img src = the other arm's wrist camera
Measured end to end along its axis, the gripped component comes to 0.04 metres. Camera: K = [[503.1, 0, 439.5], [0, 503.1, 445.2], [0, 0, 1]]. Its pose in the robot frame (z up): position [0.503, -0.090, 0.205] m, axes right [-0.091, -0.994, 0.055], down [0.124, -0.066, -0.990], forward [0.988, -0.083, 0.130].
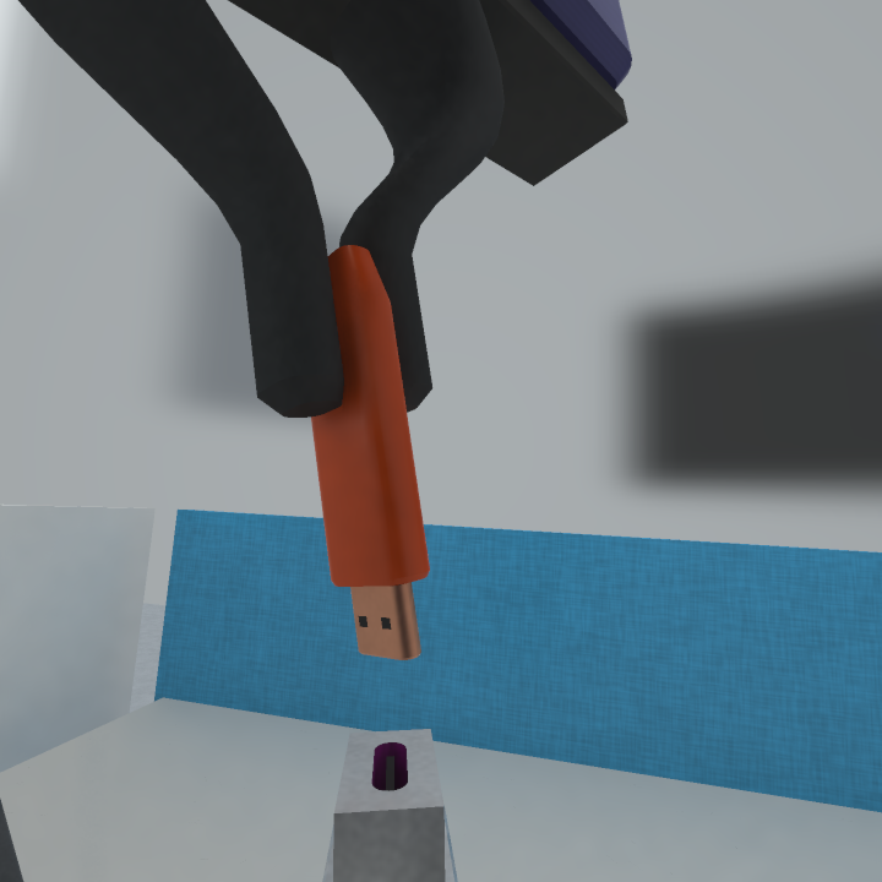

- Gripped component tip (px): [389, 653]
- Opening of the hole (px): [390, 764]
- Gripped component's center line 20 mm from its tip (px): [361, 452]
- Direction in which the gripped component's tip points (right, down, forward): [0.15, 0.98, -0.12]
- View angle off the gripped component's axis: 76 degrees
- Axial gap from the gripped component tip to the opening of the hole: 9 mm
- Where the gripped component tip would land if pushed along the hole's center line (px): [389, 751]
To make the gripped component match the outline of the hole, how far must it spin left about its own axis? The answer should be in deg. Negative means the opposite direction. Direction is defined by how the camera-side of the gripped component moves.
+39
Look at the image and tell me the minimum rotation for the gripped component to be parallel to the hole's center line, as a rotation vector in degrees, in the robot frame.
[8, 0, 0]
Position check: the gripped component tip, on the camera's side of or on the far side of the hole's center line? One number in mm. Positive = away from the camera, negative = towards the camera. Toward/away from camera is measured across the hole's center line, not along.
+2
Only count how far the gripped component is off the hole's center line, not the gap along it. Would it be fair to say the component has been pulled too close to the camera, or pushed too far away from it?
pushed
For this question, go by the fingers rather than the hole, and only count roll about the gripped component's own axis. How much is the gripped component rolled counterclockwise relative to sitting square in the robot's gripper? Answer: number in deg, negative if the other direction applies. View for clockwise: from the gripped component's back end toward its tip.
0
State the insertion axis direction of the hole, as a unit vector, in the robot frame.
[-0.01, -0.07, -1.00]
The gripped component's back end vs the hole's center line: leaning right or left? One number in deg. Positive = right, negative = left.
-8
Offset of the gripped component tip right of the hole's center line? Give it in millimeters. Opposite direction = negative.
0
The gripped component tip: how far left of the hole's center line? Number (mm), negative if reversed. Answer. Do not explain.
0
